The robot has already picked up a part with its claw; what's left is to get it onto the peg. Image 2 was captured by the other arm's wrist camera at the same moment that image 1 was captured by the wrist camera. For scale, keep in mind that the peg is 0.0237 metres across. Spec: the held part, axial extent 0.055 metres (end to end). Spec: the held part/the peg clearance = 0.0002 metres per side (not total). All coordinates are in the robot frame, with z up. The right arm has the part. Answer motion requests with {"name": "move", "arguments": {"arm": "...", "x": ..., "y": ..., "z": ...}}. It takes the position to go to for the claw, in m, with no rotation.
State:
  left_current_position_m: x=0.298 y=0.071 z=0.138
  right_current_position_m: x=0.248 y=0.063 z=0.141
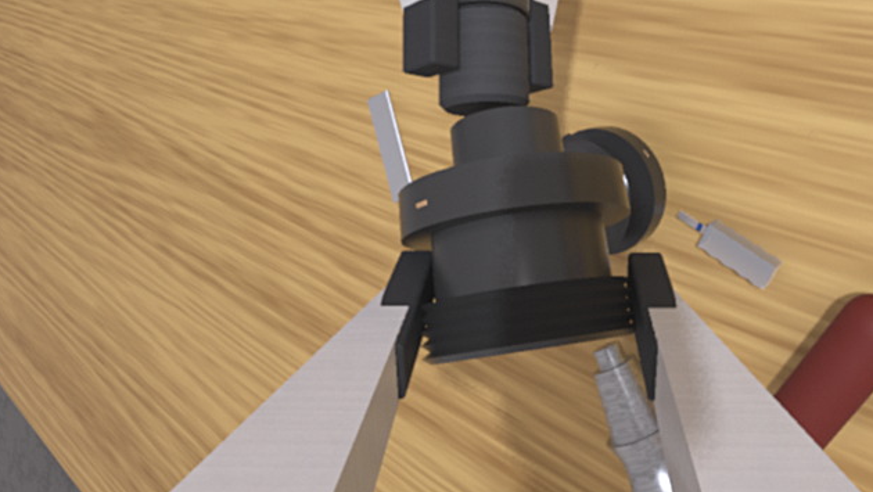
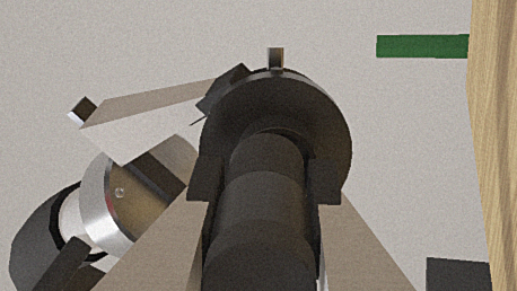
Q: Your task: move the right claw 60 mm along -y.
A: {"name": "move", "arguments": {"arm": "right", "x": 0.248, "y": 0.003, "z": 0.141}}
